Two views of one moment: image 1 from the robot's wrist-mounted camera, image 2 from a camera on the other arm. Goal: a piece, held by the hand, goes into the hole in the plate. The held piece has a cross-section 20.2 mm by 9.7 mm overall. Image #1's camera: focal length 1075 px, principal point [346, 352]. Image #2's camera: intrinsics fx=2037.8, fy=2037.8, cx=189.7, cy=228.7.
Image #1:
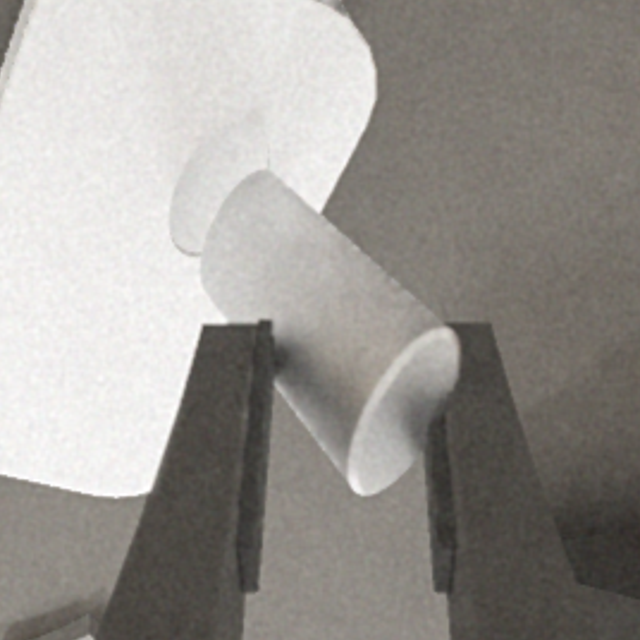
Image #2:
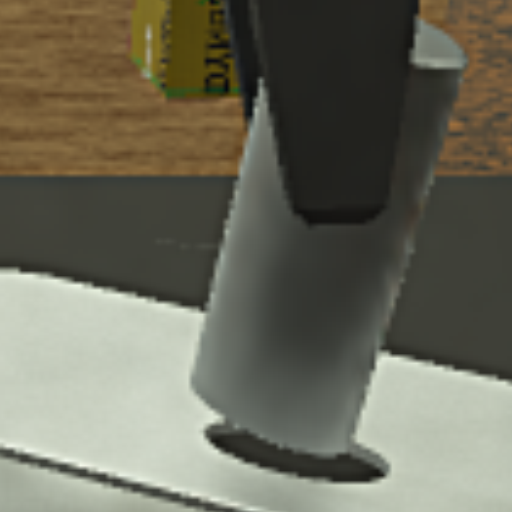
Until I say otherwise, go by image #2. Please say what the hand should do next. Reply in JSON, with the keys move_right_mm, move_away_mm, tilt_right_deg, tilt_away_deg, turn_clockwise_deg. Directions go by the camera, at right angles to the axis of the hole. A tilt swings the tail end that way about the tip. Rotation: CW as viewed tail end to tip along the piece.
{"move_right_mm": 3.5, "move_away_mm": 2.7, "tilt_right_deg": -8, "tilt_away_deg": 13, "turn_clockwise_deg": -2}

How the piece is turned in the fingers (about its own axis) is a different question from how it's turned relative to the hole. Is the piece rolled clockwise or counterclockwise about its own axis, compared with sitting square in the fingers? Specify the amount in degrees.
Clockwise, 28°
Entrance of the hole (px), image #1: [218, 192]
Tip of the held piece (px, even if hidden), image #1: [239, 233]
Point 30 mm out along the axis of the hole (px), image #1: [241, 306]
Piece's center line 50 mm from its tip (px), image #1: [397, 407]
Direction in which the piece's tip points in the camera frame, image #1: [-0.41, -0.45, 0.79]
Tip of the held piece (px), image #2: [268, 415]
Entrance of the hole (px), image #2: [296, 450]
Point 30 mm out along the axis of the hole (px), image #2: [319, 209]
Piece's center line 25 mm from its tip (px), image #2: [316, 239]
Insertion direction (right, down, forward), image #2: [-0.07, 0.93, 0.37]
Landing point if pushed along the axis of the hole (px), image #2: [264, 458]
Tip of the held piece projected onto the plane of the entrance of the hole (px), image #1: [235, 215]
